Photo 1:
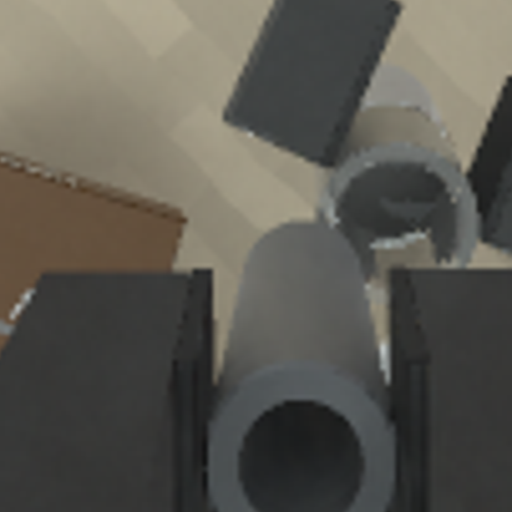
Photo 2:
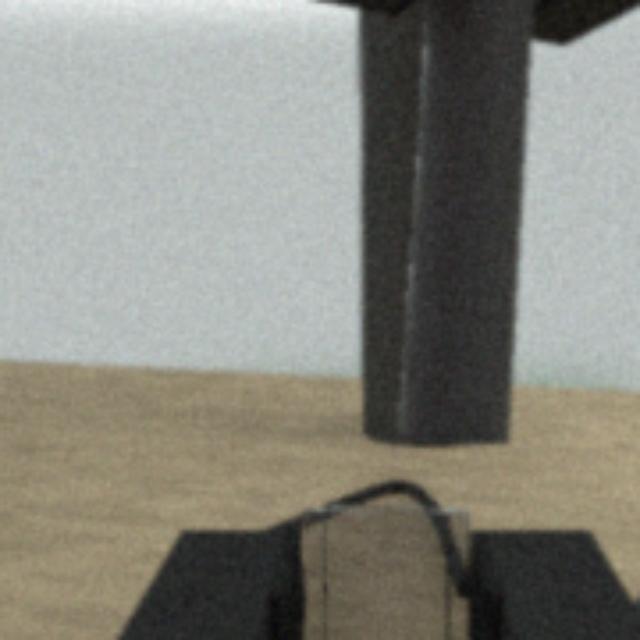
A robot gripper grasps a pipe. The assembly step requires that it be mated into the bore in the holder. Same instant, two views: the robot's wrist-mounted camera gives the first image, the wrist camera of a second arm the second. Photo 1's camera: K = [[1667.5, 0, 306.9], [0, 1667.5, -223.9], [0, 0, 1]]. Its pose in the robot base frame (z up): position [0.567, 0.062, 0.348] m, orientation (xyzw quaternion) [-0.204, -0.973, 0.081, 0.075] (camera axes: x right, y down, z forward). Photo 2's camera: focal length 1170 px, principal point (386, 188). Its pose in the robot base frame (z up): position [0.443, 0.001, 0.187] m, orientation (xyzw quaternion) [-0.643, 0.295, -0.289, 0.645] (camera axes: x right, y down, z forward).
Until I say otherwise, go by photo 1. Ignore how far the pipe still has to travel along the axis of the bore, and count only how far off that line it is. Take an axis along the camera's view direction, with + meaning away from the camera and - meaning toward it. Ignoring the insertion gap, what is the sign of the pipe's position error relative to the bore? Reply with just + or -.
+
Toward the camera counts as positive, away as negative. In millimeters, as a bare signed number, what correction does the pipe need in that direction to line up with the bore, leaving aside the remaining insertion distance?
3.0
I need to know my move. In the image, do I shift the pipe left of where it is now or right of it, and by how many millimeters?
Right of it, 11.4 mm
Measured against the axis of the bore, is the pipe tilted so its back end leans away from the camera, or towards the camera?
Towards
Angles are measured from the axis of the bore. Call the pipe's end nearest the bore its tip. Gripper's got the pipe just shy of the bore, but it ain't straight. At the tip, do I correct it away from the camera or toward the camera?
Toward
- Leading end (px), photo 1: (302, 282)
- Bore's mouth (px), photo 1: (397, 224)
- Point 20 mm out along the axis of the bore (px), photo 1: (408, 275)
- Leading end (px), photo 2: (454, 437)
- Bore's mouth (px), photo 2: (387, 509)
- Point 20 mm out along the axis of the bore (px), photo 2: (388, 333)
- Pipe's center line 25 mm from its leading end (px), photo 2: (466, 233)
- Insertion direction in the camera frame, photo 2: [-0.01, 0.98, -0.21]
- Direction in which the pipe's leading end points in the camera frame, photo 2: [-0.07, 0.99, -0.10]
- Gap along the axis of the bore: 8.1 mm
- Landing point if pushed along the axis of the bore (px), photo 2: (454, 505)
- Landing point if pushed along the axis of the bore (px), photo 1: (302, 261)
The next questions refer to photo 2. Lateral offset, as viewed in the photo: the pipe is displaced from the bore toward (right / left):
Right
